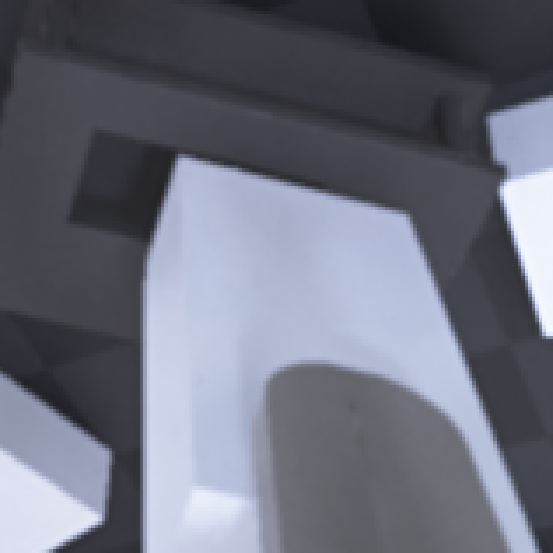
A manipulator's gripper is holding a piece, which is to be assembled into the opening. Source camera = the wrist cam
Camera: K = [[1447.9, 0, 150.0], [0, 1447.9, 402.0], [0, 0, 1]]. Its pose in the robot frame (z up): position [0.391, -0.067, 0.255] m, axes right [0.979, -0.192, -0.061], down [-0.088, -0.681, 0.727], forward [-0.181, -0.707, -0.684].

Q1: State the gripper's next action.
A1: Tilt the piece's rear end 4° left and 16° to the far side, pivoting on its tip. Move the piece 13.3 mm left and 0.7 mm to the near side. Then guide it straight in.

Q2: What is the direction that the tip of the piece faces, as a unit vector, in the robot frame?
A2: [-0.11, -0.27, -0.96]

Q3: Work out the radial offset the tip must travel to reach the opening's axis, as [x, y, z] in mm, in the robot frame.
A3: [-12.9, 3.0, 0.0]

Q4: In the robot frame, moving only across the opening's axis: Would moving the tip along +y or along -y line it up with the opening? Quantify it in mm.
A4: +y, 3.0 mm

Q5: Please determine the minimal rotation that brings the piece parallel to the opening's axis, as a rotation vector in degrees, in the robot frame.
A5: [15, -6, 0]

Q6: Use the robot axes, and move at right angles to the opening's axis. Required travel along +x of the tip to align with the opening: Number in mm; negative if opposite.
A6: -12.9

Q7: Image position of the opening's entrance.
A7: (192, 204)

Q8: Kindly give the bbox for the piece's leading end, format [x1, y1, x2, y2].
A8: [146, 155, 406, 320]

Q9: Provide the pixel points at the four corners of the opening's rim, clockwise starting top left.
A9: (93, 127), (323, 185), (283, 274), (66, 222)

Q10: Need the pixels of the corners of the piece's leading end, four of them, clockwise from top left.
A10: (179, 155), (406, 214), (365, 320), (146, 265)

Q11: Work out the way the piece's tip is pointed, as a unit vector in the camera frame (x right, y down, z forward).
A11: [0.00, -0.51, 0.86]

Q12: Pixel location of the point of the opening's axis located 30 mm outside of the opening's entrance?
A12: (184, 333)

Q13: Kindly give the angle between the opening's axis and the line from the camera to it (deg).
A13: 39°

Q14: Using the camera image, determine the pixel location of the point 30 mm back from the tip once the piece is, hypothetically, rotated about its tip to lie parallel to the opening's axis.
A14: (274, 377)

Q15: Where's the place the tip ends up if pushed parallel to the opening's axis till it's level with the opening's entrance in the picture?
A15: (275, 209)

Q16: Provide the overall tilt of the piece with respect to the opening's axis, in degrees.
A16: 17°
